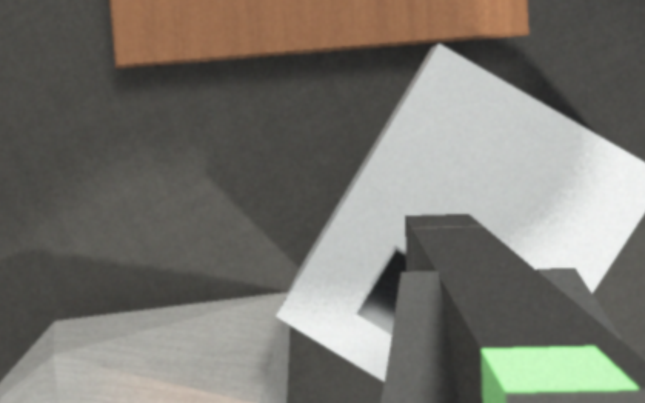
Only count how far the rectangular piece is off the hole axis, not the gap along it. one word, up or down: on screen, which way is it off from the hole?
up
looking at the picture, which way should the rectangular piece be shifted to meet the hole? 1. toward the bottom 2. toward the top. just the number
1
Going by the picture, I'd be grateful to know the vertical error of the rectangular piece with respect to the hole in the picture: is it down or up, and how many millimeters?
Up, 10.5 mm
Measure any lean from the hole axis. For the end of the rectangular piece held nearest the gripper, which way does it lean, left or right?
right
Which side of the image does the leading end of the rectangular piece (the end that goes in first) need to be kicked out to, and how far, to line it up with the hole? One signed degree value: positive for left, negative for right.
-3°
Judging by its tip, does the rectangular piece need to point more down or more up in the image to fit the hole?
up
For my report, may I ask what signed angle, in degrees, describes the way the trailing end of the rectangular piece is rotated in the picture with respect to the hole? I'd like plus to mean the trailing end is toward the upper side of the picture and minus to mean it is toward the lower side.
+2°
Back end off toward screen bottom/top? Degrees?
Toward screen top, 2°
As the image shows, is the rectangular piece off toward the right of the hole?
Yes
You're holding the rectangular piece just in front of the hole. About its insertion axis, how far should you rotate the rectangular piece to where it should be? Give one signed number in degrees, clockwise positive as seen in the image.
+33°
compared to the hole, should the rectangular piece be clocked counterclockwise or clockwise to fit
clockwise
